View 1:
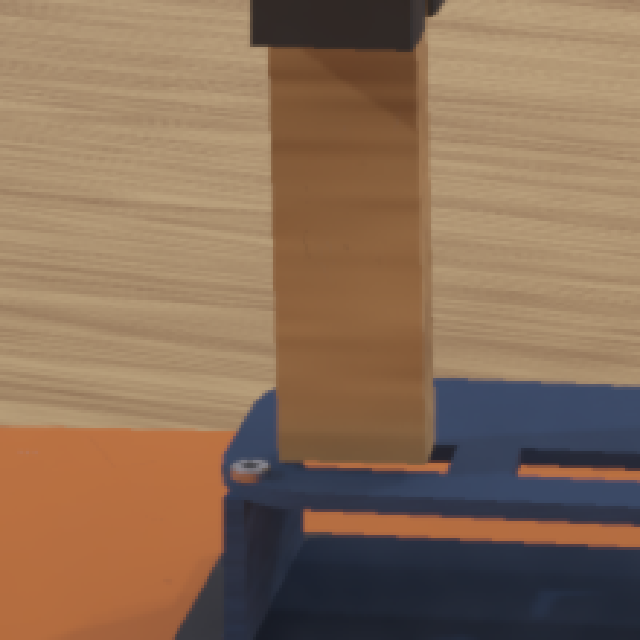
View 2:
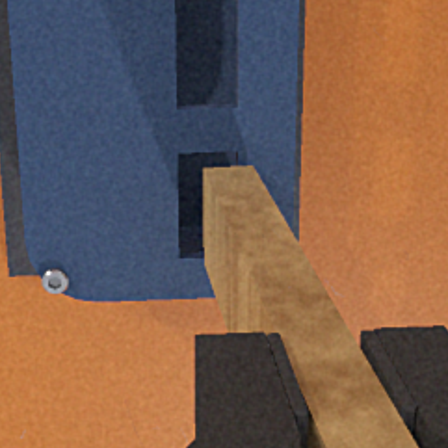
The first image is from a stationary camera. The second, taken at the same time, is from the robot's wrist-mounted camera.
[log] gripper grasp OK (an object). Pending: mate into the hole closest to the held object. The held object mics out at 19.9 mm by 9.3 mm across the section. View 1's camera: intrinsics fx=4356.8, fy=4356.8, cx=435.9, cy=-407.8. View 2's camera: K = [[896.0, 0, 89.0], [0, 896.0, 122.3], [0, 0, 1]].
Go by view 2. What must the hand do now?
Swing the object's rear end 2.3 degrees left, pivoting on its tip. Move the object 3.1 mm left and 2.3 mm towards the camera. Then guide it straight in.
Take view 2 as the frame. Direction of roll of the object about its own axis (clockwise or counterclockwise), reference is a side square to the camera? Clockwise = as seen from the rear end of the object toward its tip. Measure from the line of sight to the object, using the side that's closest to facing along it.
clockwise
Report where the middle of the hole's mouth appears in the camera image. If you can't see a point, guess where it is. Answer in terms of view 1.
[371, 455]
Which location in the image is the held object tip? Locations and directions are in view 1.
[357, 450]
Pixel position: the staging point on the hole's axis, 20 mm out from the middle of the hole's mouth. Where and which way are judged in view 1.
[370, 312]
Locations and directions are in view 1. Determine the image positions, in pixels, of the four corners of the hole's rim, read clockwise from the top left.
[298, 438], [457, 445], [446, 472], [283, 465]
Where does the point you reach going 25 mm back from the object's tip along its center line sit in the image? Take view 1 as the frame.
[353, 272]
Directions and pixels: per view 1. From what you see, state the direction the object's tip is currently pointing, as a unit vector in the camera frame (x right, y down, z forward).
[0.02, 0.99, 0.16]
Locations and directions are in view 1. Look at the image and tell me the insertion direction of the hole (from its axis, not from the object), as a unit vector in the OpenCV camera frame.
[0.00, 0.99, 0.12]
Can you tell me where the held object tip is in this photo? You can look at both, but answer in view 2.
[228, 215]
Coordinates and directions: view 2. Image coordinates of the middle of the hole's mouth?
[208, 206]
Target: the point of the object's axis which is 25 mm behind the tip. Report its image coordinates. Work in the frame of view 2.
[256, 277]
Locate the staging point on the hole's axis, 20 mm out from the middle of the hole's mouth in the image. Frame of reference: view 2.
[221, 251]
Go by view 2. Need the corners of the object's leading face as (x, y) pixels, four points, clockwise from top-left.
[203, 168], [252, 165], [251, 260], [204, 263]
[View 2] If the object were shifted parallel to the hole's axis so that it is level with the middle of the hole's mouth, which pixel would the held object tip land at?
[226, 211]
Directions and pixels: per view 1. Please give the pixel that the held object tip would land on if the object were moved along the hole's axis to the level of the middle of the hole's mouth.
[357, 463]
